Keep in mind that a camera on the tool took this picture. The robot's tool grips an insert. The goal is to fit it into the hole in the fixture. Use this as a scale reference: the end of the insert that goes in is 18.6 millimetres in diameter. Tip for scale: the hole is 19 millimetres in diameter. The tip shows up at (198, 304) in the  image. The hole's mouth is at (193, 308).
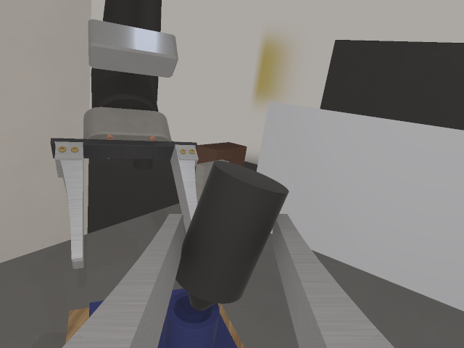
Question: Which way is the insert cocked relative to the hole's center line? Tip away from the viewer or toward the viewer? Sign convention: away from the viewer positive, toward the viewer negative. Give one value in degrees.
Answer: -2.6
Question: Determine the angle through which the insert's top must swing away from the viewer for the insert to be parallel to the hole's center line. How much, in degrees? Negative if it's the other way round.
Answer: -2.6
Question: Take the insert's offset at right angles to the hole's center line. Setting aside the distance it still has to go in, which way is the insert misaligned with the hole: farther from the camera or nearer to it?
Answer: Farther
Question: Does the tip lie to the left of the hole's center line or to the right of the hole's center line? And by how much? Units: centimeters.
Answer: Right, 0.21 cm
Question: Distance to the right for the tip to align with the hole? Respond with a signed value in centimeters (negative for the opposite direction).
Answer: -0.21
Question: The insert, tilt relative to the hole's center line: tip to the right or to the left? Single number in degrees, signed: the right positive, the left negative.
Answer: -12.9
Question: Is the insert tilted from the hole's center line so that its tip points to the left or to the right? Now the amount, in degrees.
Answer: Left, 12.9°
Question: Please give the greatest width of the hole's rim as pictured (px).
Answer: 39 px
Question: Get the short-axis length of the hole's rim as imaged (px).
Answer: 28 px
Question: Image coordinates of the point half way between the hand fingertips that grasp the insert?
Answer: (228, 227)
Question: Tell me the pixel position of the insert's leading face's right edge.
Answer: (206, 306)
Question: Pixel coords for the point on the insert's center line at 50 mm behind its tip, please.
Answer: (235, 214)
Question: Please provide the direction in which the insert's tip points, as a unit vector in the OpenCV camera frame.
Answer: [-0.36, 0.91, 0.20]
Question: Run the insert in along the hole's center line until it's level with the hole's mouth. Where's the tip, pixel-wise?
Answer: (198, 306)
